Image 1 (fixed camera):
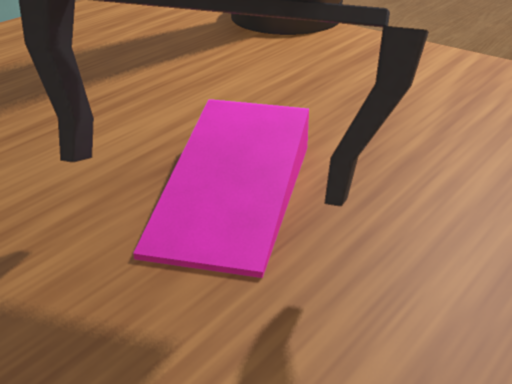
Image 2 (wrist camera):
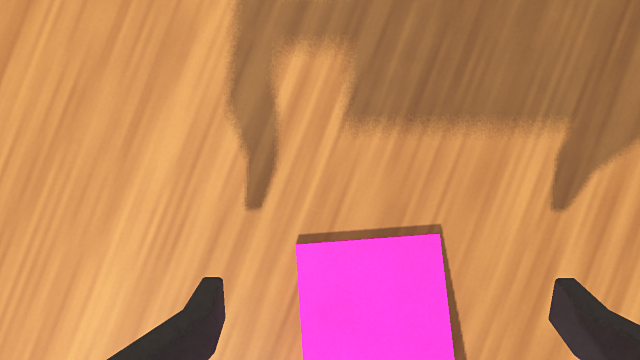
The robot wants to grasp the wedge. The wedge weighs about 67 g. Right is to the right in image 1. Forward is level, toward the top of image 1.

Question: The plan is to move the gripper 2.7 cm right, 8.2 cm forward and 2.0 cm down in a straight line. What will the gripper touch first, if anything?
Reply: Nothing
